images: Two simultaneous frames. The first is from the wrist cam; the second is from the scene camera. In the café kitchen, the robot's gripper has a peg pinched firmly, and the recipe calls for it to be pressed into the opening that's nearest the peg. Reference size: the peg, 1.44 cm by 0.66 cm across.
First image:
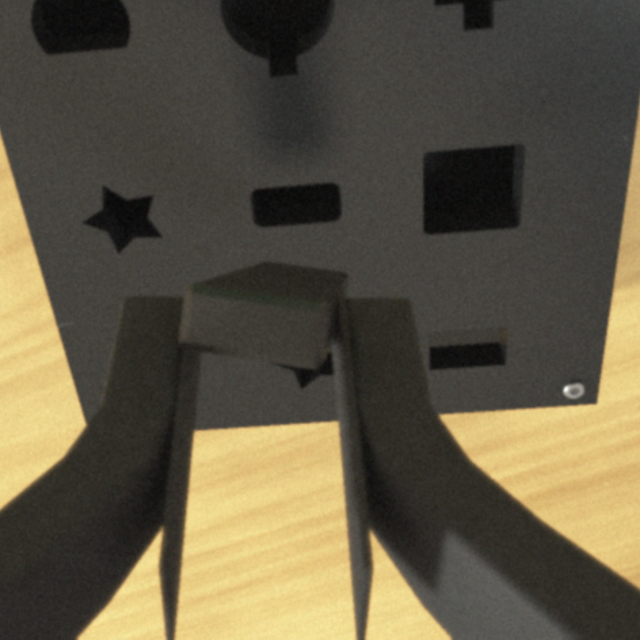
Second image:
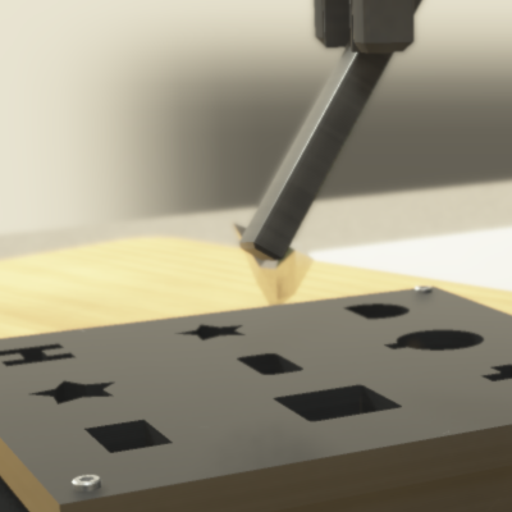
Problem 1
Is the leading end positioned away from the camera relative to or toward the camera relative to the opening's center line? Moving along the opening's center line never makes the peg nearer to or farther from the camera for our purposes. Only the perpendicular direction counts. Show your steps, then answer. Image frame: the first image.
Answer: The first image: leading end at x=303, y=286, opening at x=296, y=205
The second image: leading end at x=258, y=254, opening at x=269, y=363
Let g be the gap along the axis, d the offset away from the first image's camera, and s the offset to the right in the first image
s ≈ 0.5 mm
In the first image it looks 13.2 mm out along the axis: 0.54 g + 0.84 d = 13.2
In the second image it looks 20.9 mm out along the axis: 0.97 g - 0.08 d - 0.24 s = 20.9
Solving: g = 21.8 mm, d = 1.7 mm
Answer: Away

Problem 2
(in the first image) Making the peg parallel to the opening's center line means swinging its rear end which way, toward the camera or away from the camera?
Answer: Away

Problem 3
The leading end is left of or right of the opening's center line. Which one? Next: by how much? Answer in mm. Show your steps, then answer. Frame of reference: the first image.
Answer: Leading end at x=303, y=286, opening at x=296, y=205
Gap along the axis ≈ 21.9 mm
Pushed straight in, it lands at x=299, y=212
Its miss has a component of 3.0 px right
Scale that way ≈ 5.5 px/mm
Offset = 3.0 / 5.5 = 0.5 mm
Answer: 0.5 mm right

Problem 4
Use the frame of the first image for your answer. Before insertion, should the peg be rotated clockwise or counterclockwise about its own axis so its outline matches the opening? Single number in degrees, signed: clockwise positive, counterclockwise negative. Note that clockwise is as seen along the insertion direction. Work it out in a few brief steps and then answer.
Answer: Across its leading end, its midline runs from x=265, y=280 to x=341, y=291
Matched to the opening, that would run from x=264, y=288 to x=341, y=284
So it's rolled about 11° clockwise
Answer: -11

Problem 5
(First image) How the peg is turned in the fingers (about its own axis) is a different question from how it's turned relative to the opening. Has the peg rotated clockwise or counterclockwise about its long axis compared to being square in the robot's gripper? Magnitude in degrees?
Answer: 7 degrees clockwise
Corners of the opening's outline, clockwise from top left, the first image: x=249, y=189, x=340, y=181, x=342, y=221, x=254, y=228
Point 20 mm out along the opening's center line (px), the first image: x=299, y=271
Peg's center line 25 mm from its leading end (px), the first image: x=288, y=298
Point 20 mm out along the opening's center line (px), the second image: x=265, y=263
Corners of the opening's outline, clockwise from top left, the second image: x=233, y=357, x=274, y=352, x=306, y=370, x=264, y=376
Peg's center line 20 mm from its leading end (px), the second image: x=307, y=164
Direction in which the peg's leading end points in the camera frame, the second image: [-0.45, 0.88, -0.16]
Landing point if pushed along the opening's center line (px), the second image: x=262, y=365
